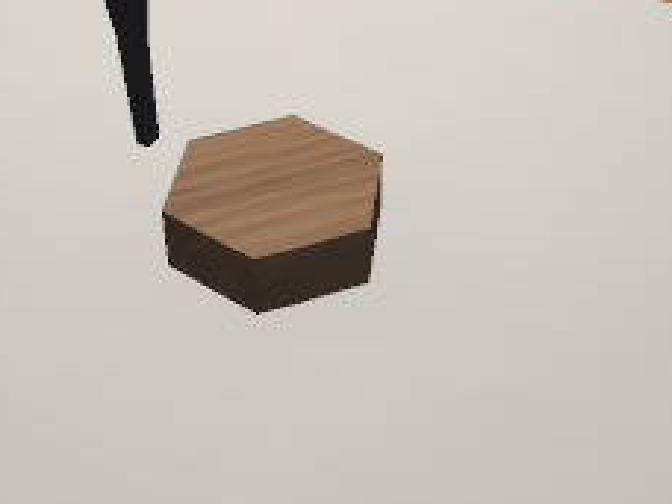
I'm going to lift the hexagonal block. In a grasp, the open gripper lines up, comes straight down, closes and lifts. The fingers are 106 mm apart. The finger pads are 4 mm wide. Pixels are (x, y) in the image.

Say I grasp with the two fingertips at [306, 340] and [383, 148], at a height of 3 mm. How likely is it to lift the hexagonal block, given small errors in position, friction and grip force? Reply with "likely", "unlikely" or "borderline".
borderline
